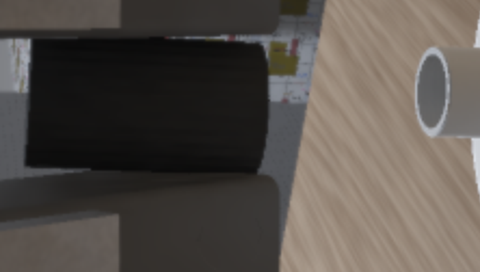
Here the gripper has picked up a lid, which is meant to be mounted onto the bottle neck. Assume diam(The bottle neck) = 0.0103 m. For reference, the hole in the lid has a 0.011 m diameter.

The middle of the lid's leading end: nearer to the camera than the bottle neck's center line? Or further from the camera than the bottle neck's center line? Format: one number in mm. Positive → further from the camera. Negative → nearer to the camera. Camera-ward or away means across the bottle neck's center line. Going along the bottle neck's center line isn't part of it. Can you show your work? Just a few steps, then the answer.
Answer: Leading end at [255, 108], bottle neck at [431, 91]
Gap along the axis ≈ 19.3 mm
Pushed straight on, it lands at [416, 114]
Its miss has a component of 14.1 px further from the camera
Scale that way ≈ 3.39 px/mm
Offset = 14.1 / 3.39 = 4.2 mm
=> 4.2
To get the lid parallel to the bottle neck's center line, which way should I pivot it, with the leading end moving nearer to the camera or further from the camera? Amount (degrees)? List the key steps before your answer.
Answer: Leading end at [255, 108]
20 mm back along its center line: [76, 100]
If it were straight, that would be at [78, 102]
The difference has a component of 1.7 px further from the camera
At about 1.19 px/mm, that's 1.7 / 1.19 = 1.4 mm
Its tail end leans asin(1.4 / 20) = 4° that way, so its leading end points nearer to the camera
=> further, 4°
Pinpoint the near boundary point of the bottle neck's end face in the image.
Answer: [449, 91]
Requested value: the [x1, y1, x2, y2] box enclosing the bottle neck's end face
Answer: [414, 45, 449, 136]
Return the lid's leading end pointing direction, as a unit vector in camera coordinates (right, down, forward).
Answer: [0.98, 0.05, 0.17]
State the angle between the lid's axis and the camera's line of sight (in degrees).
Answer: 79°
